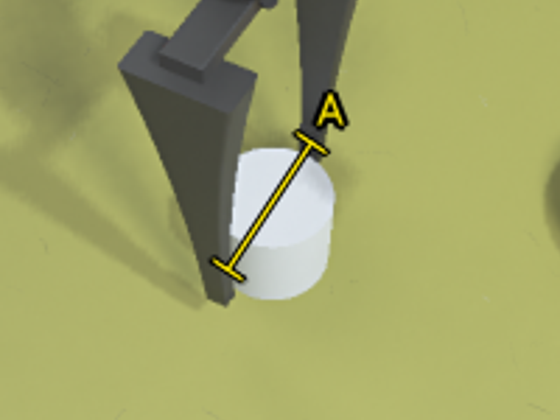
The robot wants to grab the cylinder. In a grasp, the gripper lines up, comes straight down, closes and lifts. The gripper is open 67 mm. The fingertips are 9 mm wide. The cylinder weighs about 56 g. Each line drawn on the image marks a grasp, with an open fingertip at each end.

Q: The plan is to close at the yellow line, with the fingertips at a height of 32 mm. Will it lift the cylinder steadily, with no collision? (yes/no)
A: yes
